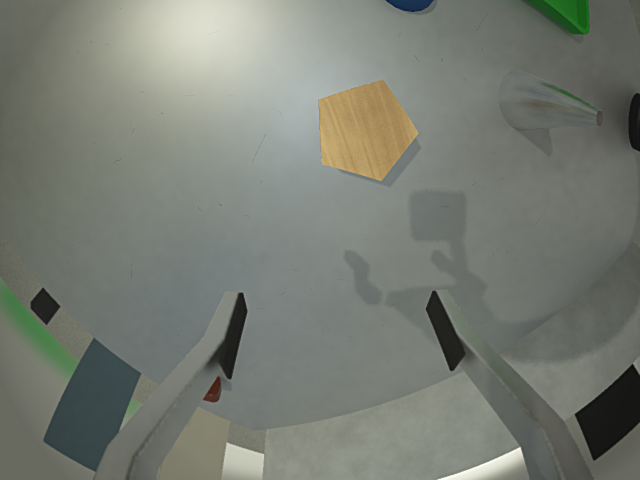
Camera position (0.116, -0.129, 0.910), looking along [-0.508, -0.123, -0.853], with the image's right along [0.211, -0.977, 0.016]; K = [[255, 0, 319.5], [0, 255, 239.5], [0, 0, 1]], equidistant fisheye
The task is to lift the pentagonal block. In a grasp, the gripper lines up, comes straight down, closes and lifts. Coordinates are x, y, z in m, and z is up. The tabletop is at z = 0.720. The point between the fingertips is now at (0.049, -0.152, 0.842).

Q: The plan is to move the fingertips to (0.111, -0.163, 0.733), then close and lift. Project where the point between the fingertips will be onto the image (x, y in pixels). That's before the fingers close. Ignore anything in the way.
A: (364, 117)

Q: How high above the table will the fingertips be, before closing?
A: 0.013 m

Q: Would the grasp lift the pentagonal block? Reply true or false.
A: true

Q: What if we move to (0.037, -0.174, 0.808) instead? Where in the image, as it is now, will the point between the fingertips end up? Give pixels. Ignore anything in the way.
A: (369, 277)

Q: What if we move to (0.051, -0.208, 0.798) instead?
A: (427, 255)

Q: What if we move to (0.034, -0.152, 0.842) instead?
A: (330, 328)

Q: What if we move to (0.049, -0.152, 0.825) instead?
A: (337, 275)
